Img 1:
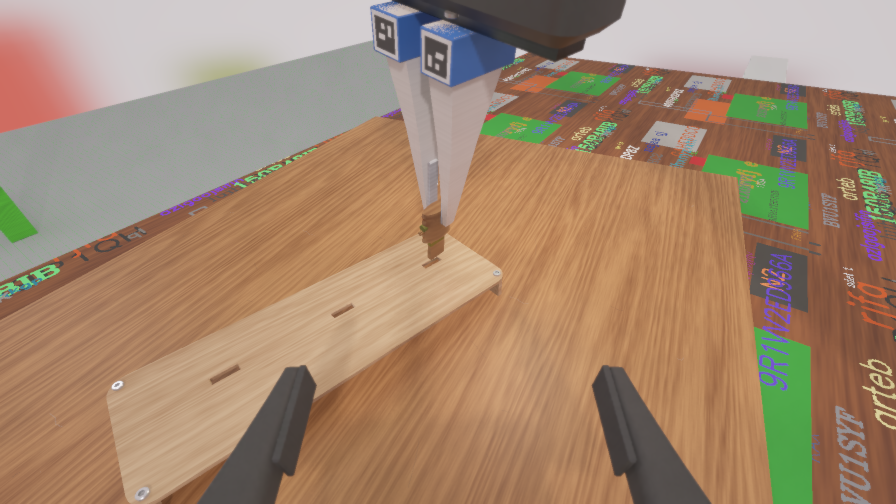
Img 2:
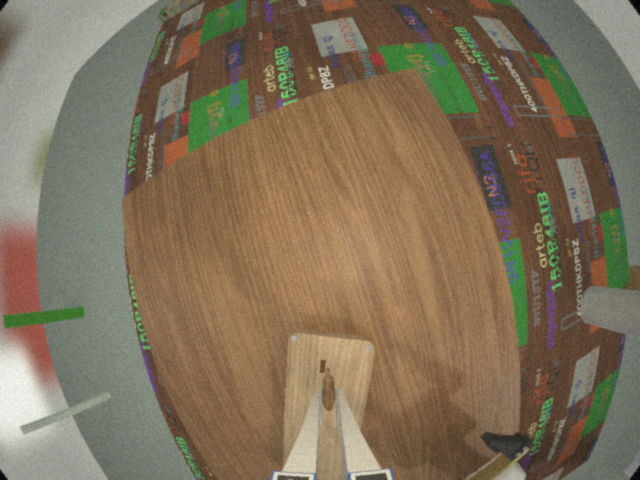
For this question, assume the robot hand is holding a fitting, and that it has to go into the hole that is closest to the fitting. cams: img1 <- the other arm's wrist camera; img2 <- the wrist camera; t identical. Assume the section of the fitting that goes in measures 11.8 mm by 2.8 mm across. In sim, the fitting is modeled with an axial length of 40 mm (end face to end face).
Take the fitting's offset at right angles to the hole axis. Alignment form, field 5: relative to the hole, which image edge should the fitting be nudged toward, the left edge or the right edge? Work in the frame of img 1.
Left edge
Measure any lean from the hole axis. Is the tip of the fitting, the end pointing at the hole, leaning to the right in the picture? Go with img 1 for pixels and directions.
No
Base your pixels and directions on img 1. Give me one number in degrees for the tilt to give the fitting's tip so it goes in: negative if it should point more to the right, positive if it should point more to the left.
-3°
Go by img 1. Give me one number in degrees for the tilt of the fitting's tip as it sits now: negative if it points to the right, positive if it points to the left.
+3°
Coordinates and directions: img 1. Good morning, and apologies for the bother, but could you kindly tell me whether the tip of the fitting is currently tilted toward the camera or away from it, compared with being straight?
Away
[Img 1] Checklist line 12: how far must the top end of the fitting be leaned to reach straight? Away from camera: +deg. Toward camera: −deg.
9°
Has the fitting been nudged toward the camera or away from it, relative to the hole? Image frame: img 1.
Toward it
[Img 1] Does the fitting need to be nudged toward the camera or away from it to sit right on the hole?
Away from it
